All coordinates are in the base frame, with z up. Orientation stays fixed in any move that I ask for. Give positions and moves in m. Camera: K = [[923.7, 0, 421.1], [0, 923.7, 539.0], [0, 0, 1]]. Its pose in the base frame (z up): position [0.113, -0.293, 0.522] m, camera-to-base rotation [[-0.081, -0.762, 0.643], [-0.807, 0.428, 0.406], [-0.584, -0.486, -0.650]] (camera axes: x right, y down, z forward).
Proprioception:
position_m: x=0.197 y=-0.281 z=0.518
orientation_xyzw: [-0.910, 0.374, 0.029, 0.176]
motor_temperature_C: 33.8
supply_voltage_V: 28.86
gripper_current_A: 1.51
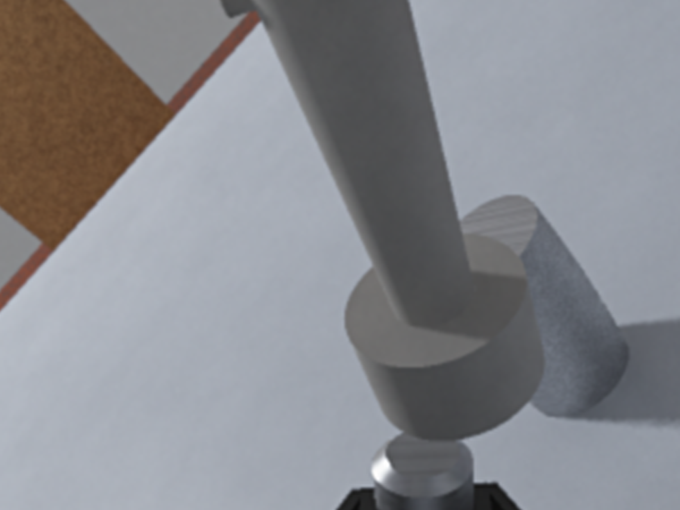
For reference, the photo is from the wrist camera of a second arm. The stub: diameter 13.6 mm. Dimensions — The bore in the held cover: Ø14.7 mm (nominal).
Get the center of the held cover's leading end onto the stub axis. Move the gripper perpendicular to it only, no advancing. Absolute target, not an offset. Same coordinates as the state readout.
x=0.197 y=-0.277 z=0.521

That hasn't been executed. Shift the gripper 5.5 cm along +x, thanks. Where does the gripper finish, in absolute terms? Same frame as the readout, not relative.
x=0.252 y=-0.281 z=0.518
